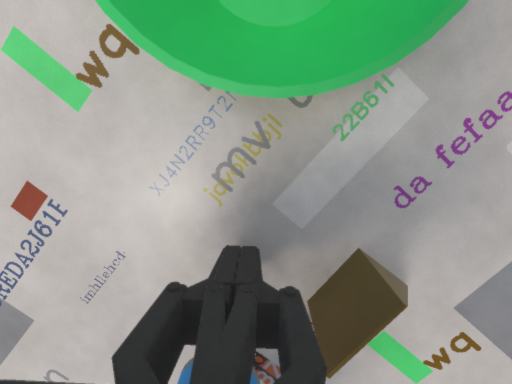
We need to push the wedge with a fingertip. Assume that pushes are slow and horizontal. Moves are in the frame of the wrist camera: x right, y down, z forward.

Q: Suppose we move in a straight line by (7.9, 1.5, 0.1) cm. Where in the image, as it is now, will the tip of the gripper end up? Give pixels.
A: (393, 293)

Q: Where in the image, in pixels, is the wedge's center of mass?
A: (358, 306)

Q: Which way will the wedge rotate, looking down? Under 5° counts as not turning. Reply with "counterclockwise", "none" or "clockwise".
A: clockwise
